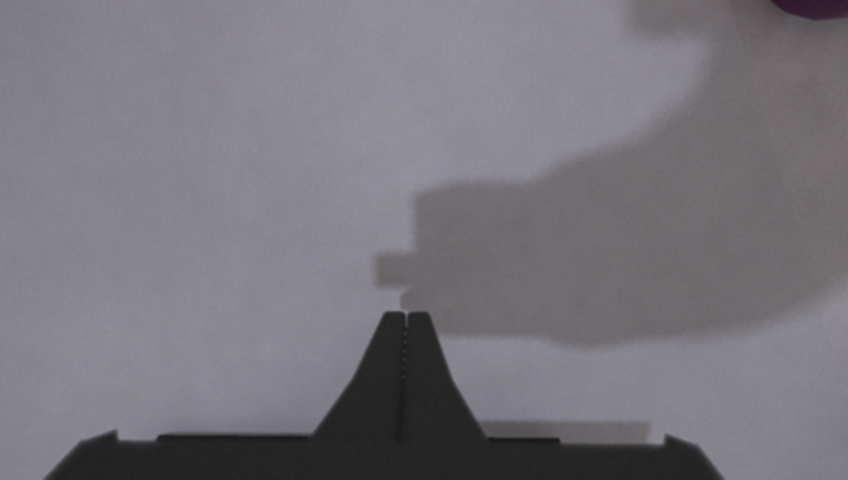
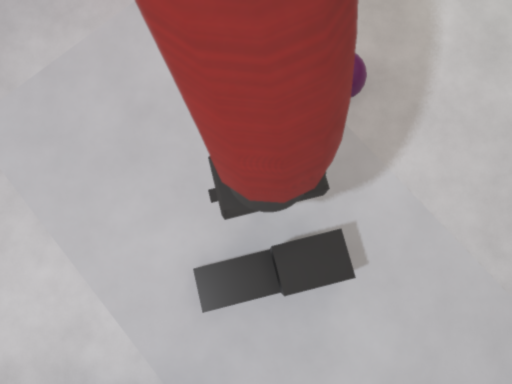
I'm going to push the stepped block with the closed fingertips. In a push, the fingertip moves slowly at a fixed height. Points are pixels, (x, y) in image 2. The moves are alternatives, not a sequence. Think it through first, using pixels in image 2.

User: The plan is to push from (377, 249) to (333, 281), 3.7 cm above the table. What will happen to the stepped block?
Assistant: Center of mass: (294, 265)
Looking along the push, its line passes 3.0 cm left of the center of mass.
Pushing on the left turns it clockwise.
Answer: It slides, and turns clockwise by about 15° (seen from above).

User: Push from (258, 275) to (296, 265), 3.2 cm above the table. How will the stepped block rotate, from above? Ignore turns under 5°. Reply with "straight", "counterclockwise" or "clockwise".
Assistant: Center of mass: (294, 265)
The line of the push goes through the center of mass.
That leaves almost no lever to turn it.
Answer: straight

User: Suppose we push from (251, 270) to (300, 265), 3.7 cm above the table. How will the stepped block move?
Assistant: Center of mass: (294, 265)
The line of the push goes through the center of mass.
That leaves almost no lever to turn it.
Answer: It slides along with almost no turn.

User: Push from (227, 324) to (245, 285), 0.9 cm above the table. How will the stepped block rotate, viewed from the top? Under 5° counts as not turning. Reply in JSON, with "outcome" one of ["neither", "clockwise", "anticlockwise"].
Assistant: Center of mass: (294, 265)
Looking along the push, its line passes 3.3 cm left of the center of mass.
Pushing on the left turns it clockwise.
Answer: {"outcome": "clockwise"}
